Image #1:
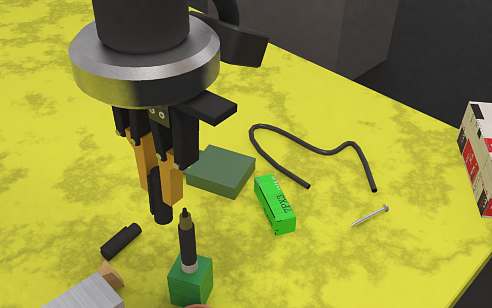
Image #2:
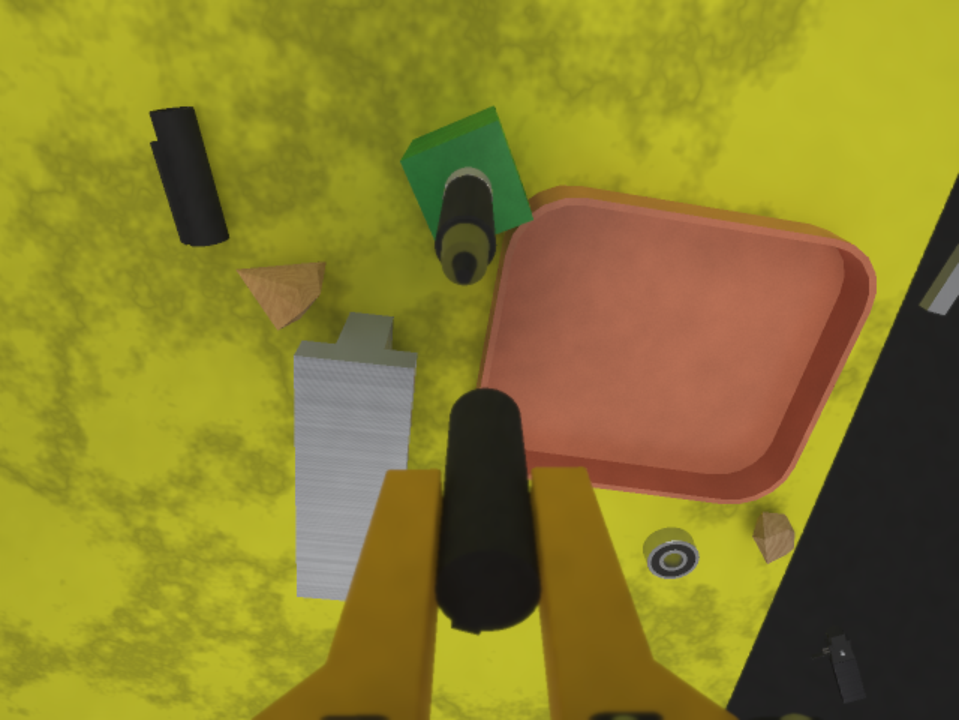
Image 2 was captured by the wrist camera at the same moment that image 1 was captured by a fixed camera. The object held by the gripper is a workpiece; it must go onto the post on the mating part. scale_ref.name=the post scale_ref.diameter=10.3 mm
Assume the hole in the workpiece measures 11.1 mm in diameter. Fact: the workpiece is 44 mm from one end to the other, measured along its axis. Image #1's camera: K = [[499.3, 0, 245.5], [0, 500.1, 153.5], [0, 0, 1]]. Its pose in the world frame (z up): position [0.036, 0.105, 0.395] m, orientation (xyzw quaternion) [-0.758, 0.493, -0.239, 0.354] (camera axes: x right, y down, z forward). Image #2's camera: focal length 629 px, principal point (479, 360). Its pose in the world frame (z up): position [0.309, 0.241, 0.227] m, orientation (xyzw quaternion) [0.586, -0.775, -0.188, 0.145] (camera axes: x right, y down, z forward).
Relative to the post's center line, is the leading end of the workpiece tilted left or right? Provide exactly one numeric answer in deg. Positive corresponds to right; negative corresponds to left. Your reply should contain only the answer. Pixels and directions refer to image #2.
0.3

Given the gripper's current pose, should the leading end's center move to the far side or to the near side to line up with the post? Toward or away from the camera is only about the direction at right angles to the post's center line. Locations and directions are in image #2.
Near side

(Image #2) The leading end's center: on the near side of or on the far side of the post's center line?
Far side

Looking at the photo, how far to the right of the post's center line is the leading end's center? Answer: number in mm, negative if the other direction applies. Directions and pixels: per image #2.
4.3

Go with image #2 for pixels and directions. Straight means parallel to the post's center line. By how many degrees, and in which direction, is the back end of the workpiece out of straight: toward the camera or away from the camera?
3.0°, toward the camera

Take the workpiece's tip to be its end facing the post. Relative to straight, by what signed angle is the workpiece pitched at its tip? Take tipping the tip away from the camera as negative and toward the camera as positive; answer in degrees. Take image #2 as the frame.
-3.0°
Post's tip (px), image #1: (184, 208)
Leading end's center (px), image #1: (163, 218)
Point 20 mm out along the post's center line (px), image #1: (182, 190)
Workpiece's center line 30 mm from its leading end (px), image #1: (161, 187)
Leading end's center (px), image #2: (485, 419)
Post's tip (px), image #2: (463, 276)
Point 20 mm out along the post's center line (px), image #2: (461, 319)
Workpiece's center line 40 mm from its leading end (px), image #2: (487, 568)
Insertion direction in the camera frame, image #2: [0.00, -0.46, 0.89]
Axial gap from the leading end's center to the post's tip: 11.7 mm
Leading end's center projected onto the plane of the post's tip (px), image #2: (484, 388)
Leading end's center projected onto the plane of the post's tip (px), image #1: (165, 229)

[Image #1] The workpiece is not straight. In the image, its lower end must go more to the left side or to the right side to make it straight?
right

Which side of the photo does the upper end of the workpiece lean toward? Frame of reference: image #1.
The right.
